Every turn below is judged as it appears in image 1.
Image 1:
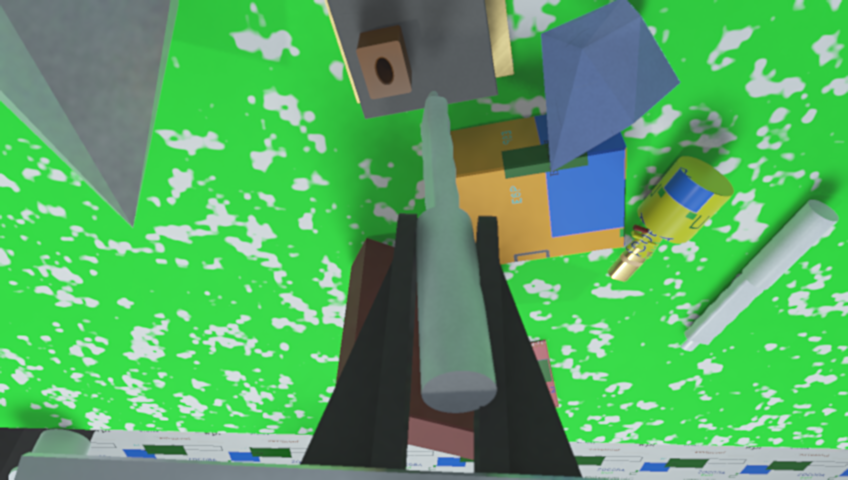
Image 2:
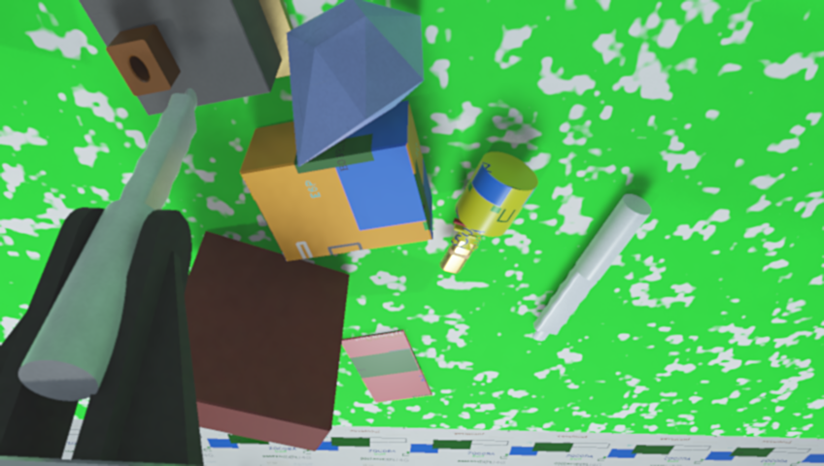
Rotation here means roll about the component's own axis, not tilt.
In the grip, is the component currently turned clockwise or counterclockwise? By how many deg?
Clockwise, 9°
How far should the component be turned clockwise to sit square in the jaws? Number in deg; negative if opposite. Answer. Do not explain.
-9
